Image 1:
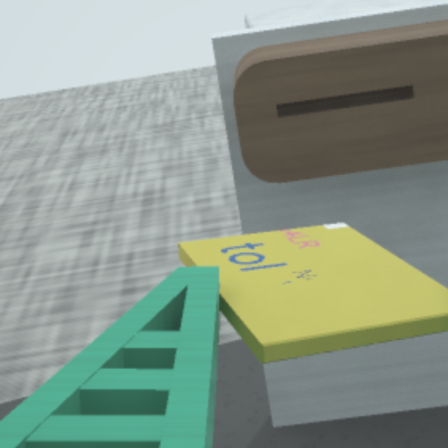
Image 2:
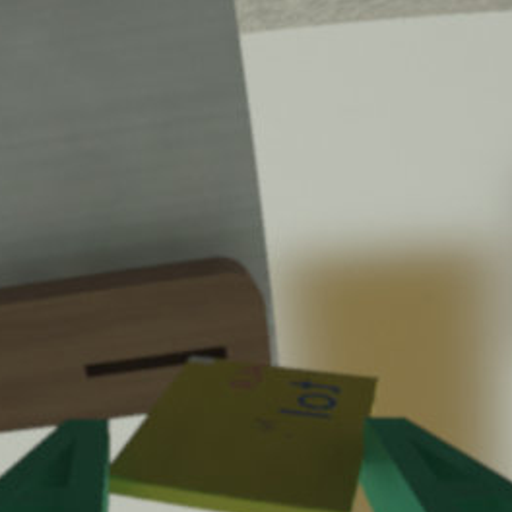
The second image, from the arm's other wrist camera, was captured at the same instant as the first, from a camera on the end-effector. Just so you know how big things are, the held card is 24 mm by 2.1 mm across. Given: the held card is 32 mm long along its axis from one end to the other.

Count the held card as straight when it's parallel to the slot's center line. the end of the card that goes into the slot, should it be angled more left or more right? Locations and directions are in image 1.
right
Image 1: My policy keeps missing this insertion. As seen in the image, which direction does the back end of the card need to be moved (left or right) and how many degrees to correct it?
Left, 19.5 degrees
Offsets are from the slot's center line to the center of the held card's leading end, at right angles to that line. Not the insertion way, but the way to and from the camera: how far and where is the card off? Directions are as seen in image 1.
6 mm too far from the camera
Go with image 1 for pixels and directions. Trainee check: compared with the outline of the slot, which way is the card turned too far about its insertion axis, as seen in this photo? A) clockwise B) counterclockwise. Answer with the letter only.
A
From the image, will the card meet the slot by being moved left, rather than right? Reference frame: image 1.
No
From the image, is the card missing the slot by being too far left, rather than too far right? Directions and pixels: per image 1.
Yes
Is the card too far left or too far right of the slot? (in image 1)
left
